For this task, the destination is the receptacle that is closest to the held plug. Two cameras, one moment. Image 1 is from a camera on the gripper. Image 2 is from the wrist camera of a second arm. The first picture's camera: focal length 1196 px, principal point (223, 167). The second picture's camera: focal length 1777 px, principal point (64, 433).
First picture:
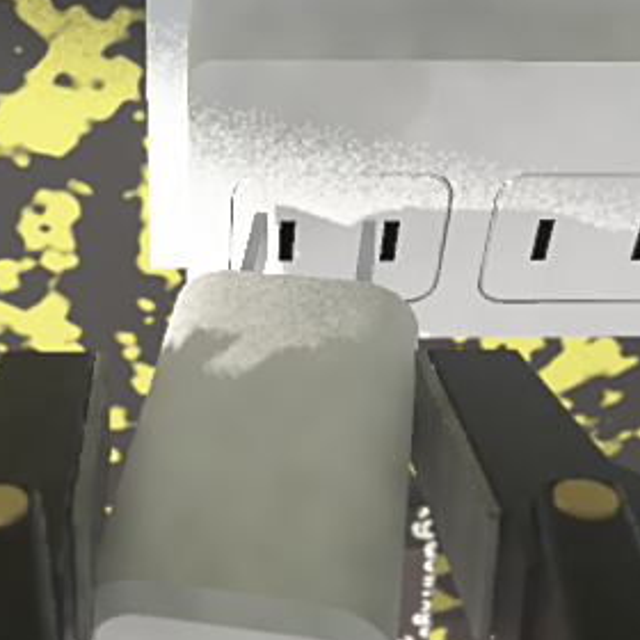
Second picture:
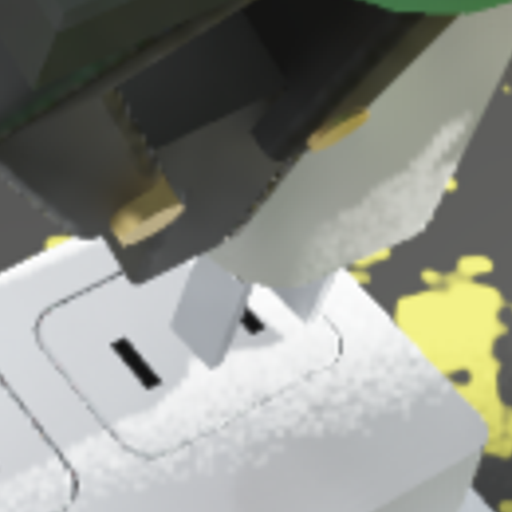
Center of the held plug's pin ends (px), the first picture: (315, 235)
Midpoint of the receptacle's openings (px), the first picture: (338, 241)
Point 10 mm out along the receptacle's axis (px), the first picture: (347, 297)
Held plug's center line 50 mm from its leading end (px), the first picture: (246, 599)
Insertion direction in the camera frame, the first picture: [-0.03, -0.61, 0.79]
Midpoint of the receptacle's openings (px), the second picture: (188, 336)
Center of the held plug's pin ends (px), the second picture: (242, 326)
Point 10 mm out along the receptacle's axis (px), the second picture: (195, 272)
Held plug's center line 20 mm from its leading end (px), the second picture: (304, 178)
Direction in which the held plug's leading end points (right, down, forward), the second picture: [-0.20, 0.62, 0.76]
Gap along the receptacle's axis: 0.35 cm
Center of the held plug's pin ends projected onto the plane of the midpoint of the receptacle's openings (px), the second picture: (239, 348)
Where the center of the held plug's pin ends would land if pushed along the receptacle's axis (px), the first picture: (312, 216)
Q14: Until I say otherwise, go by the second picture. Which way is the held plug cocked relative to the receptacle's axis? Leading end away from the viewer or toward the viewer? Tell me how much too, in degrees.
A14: Toward, 6.7°
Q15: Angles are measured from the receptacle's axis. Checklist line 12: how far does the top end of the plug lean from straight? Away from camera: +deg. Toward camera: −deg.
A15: 6.7°
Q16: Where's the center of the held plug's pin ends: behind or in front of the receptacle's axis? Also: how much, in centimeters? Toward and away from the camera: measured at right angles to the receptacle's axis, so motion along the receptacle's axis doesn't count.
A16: In front, 0.07 cm
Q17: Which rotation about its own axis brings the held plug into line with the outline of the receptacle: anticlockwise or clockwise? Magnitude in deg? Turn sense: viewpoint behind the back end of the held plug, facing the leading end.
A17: Clockwise, 3.7°
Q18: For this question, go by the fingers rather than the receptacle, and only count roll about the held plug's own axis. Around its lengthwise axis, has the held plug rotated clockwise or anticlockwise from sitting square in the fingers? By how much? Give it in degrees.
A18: Anticlockwise, 3.5°
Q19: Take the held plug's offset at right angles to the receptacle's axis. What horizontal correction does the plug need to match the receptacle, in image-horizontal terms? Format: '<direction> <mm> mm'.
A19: left 5.2 mm
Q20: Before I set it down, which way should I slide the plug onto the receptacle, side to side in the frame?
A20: Left
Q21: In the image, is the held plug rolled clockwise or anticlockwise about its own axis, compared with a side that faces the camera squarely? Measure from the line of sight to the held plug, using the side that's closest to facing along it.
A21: Clockwise
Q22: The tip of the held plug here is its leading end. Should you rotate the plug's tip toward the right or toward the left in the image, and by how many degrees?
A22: Toward the right, 10.1°
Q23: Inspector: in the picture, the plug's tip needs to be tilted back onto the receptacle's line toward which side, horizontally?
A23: Right
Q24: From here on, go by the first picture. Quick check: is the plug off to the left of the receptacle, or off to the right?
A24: It's off to the left.
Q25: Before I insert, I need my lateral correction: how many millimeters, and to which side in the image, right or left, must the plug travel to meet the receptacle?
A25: 2.6 mm, right
